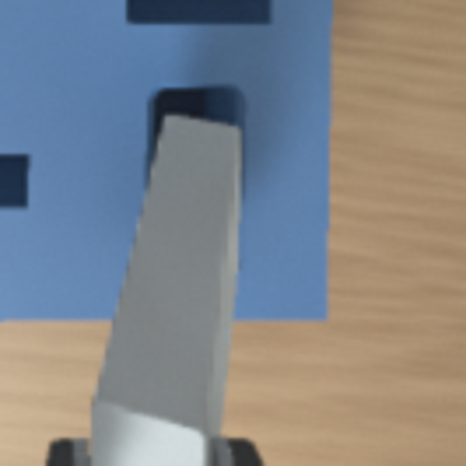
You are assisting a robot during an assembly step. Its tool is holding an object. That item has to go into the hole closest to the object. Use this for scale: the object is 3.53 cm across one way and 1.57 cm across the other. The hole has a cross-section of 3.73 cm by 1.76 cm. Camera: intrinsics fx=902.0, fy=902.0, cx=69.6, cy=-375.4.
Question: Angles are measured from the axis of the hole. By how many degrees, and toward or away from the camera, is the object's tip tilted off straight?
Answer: 3 degrees, toward the camera.

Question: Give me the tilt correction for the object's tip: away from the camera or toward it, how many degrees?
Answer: Away from the camera, 3°
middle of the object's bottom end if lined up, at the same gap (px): [201, 202]
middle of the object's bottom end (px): [200, 200]
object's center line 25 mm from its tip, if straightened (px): [226, 286]

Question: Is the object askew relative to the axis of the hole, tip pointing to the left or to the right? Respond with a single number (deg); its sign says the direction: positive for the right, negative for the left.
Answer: 19
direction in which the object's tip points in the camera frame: [0.26, -0.11, 0.96]

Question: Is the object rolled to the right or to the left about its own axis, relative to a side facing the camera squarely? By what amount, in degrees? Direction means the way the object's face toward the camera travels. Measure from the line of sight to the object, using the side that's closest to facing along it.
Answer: 7° left
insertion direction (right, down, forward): [-0.04, 0.03, 1.00]
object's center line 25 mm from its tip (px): [183, 302]

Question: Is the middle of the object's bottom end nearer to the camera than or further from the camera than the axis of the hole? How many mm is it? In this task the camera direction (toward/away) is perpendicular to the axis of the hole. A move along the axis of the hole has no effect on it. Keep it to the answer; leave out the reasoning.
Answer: 1 mm nearer
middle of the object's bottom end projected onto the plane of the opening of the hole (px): [194, 179]
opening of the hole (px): [195, 181]
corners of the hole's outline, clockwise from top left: [156, 92], [238, 92], [234, 271], [152, 271]
